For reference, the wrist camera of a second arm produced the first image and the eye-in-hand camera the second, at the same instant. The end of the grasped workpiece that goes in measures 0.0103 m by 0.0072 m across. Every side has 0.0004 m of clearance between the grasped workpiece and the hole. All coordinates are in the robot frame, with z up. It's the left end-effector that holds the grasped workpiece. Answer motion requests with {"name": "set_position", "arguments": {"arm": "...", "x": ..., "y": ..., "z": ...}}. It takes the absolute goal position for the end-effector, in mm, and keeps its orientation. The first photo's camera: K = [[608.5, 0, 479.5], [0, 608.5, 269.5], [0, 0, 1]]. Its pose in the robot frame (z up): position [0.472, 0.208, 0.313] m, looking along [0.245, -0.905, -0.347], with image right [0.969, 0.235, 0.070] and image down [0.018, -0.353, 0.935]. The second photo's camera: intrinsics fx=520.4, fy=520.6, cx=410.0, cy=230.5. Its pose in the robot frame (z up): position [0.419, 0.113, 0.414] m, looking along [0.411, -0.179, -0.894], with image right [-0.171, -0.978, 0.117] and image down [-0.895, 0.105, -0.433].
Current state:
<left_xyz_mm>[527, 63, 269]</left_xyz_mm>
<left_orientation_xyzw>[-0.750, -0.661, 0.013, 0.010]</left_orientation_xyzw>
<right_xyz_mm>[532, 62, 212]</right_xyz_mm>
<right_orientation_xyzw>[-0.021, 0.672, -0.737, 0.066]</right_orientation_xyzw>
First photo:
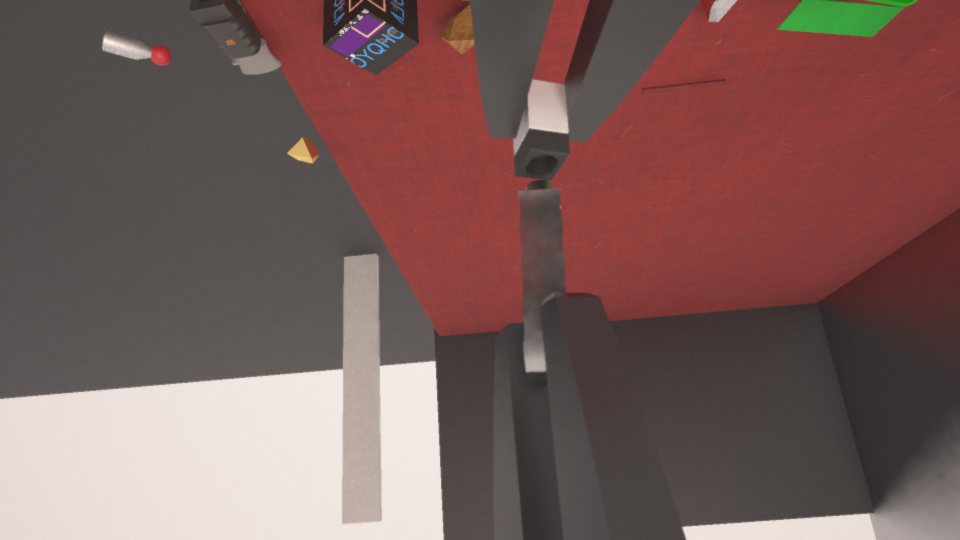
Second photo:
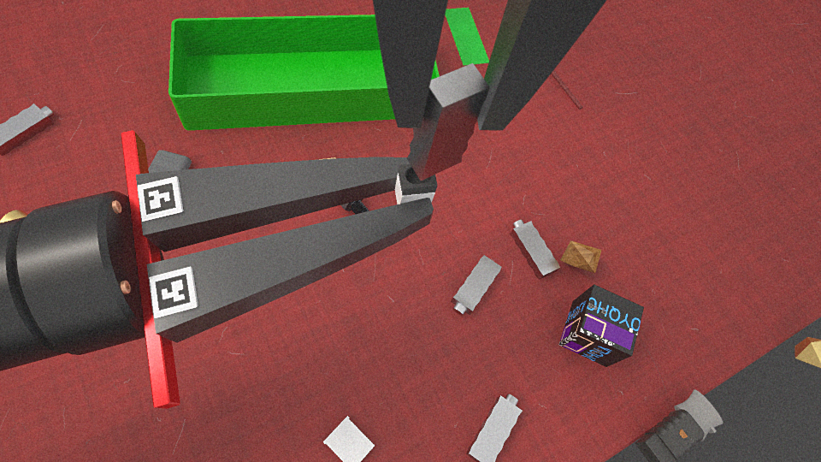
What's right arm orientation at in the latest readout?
[-0.021, 0.672, -0.737, 0.066]

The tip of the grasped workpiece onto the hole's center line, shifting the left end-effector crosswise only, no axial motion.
{"name": "set_position", "arguments": {"arm": "left", "x": 526, "y": 68, "z": 269}}

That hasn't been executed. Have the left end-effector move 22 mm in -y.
{"name": "set_position", "arguments": {"arm": "left", "x": 527, "y": 41, "z": 269}}
